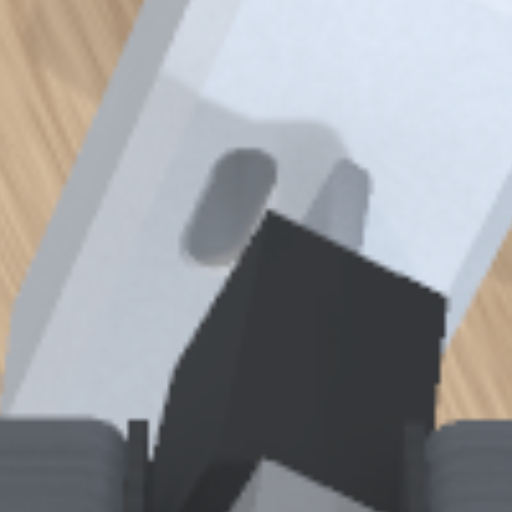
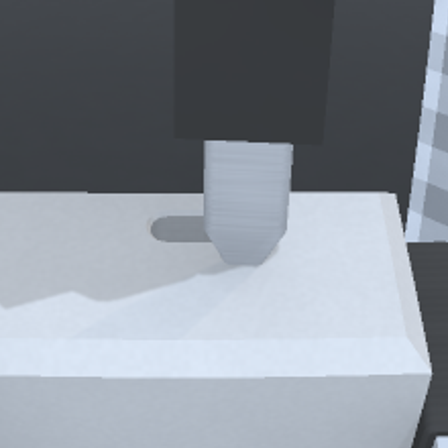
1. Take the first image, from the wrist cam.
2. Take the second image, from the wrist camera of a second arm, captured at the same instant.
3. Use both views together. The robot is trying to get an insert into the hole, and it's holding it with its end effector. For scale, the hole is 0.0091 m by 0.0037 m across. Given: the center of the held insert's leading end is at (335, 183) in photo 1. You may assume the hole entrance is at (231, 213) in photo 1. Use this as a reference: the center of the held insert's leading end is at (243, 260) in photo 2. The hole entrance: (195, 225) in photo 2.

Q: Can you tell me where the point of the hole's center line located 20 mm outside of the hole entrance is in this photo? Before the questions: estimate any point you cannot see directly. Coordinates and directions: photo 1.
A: (225, 399)
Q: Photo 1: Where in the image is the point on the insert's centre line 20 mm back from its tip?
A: (305, 355)
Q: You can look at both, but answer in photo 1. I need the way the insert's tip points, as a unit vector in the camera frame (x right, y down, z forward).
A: [0.09, -0.52, 0.85]
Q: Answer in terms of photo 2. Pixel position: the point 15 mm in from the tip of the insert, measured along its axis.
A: (249, 132)
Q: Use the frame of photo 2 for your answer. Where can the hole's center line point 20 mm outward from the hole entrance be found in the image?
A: (196, 64)
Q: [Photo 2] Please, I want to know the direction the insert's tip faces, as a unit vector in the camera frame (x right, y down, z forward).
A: [0.00, 0.84, 0.54]
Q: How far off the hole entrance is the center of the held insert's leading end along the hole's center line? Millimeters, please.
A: 0 mm
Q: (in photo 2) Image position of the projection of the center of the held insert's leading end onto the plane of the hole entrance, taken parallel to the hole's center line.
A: (243, 262)
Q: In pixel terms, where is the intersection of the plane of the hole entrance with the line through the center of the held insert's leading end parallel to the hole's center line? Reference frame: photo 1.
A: (335, 181)
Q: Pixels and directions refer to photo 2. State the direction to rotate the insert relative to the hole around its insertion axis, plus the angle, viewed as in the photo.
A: counterclockwise, 5°
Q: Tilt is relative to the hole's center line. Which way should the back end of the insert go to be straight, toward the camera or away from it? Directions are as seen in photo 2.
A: Toward the camera, by 6°.
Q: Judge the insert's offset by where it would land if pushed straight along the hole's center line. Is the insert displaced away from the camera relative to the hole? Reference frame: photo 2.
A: No
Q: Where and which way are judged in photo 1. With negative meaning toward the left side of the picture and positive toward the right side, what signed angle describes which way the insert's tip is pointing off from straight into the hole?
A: +6°
